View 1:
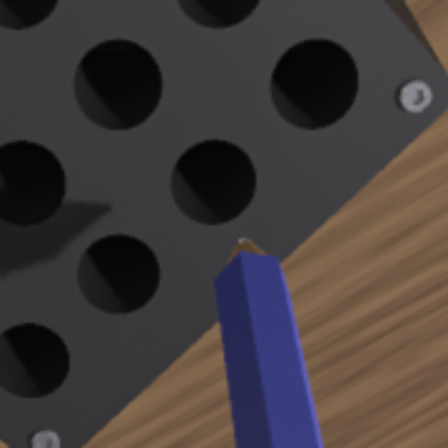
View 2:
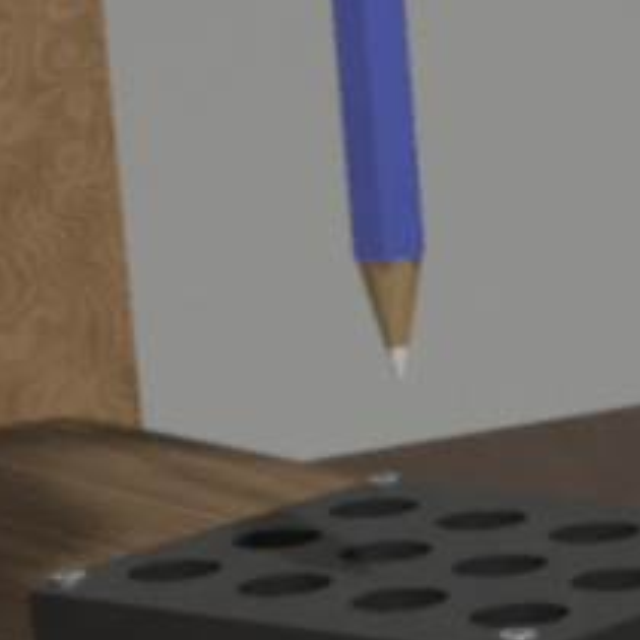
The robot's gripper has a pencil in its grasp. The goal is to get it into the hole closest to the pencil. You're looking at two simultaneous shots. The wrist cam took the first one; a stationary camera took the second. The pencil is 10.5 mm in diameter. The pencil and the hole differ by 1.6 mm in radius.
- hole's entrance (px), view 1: x=213, y=182
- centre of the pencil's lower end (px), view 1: x=243, y=240
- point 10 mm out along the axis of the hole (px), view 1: x=217, y=204
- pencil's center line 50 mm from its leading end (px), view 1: x=270, y=395
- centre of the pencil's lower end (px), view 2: x=399, y=376
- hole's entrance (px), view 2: x=399, y=599
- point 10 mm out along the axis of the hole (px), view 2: x=393, y=528
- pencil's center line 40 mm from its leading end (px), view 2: x=374, y=79
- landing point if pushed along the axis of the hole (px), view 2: x=417, y=602
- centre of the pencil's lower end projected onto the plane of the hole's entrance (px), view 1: x=229, y=168

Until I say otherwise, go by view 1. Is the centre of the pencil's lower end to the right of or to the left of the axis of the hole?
right

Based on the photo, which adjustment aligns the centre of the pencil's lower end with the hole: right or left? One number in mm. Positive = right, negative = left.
-3

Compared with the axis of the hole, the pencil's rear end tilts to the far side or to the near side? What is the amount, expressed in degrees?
0 deg
